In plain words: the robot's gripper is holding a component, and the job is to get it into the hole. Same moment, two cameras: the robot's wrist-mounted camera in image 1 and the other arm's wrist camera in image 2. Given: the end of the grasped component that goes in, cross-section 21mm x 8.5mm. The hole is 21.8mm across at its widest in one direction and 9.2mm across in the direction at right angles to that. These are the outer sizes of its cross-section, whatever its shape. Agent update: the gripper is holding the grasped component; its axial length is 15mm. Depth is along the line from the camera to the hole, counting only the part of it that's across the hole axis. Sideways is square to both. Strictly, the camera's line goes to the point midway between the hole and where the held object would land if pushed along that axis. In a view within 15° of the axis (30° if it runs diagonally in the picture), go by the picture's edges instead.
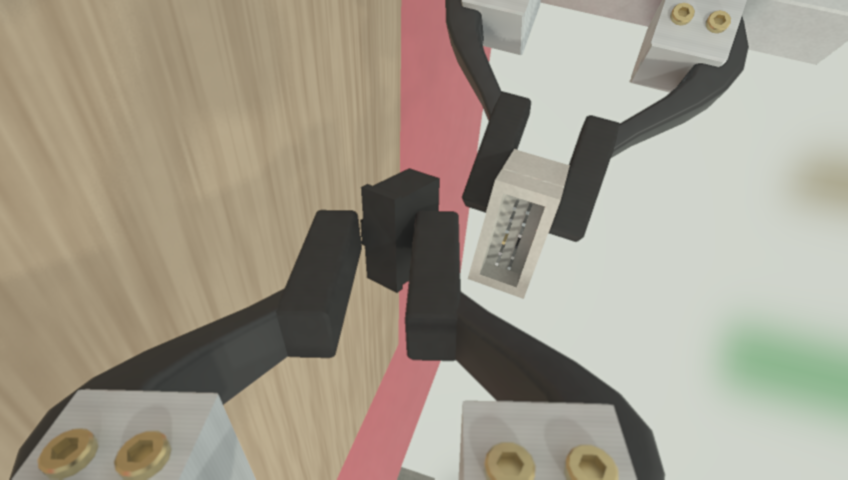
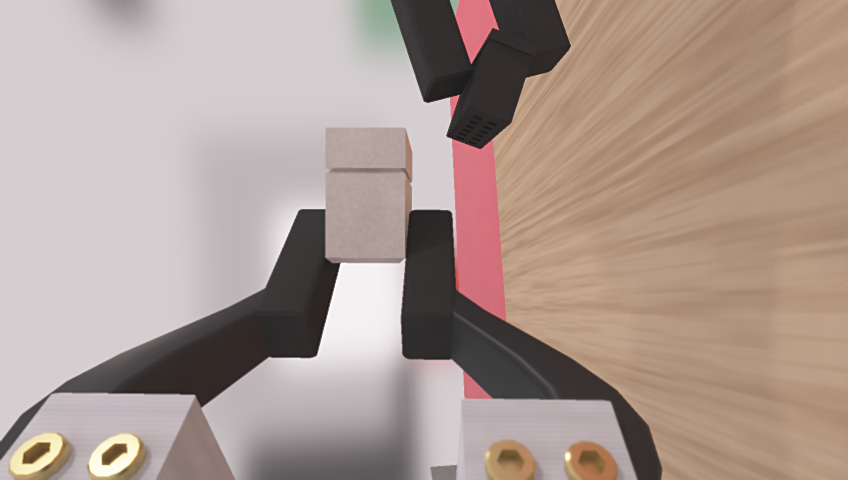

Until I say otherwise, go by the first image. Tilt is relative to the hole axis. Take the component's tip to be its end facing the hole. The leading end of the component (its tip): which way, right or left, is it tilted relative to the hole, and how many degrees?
Right, 16°
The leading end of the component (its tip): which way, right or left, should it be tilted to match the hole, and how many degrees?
Left, 16°
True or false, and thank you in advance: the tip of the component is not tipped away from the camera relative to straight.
True
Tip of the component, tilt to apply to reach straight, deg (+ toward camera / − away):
-11°
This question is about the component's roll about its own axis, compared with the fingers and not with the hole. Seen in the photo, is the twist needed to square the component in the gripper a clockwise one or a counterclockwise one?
It's a counterclockwise twist.
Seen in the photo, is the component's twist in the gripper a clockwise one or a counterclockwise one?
It's a clockwise twist.
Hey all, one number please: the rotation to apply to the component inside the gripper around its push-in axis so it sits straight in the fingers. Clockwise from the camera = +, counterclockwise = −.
-2°
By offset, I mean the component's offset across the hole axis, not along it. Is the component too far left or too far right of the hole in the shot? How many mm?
Left, 19.8 mm
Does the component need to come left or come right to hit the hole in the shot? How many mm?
Right, 19.8 mm
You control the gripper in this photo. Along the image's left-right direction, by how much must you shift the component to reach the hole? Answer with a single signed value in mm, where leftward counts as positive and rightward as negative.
-19.8 mm
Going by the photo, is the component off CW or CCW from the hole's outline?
It's off 9° CCW.
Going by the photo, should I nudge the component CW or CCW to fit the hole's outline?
Nudge it 9° CW.
